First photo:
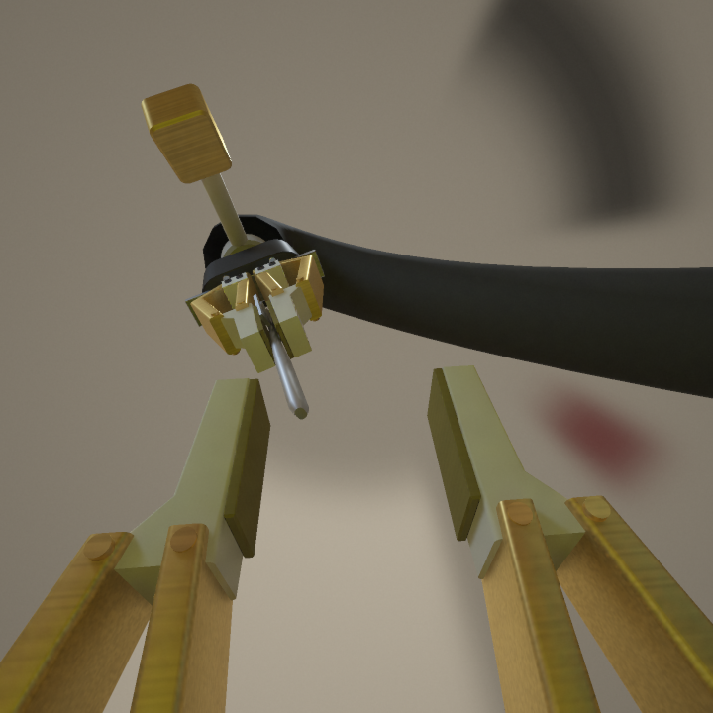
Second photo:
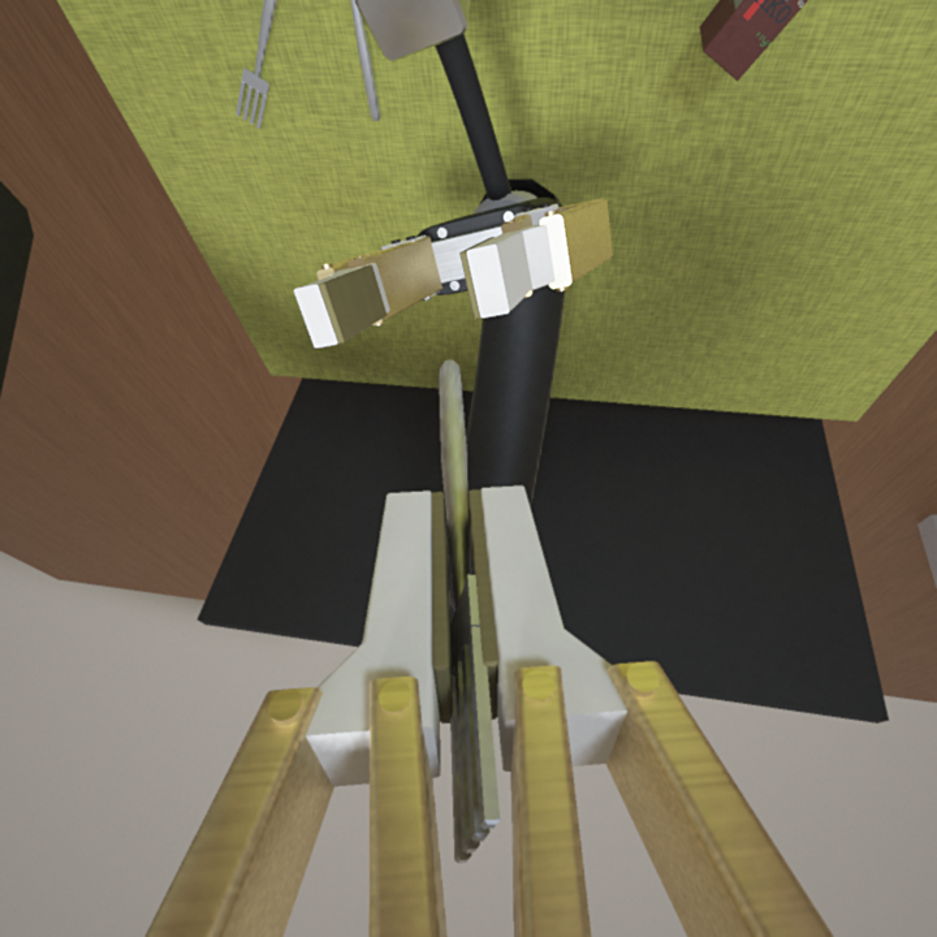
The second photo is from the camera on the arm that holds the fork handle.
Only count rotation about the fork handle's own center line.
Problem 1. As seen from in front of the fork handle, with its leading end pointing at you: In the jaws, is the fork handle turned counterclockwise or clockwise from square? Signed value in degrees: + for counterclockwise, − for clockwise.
14
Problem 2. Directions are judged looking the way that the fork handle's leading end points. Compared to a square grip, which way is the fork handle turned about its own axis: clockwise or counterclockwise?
Clockwise
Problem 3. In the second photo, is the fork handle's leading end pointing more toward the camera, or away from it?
Away
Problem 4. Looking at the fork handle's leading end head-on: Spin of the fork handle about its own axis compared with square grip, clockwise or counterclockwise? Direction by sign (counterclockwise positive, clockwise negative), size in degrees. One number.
14
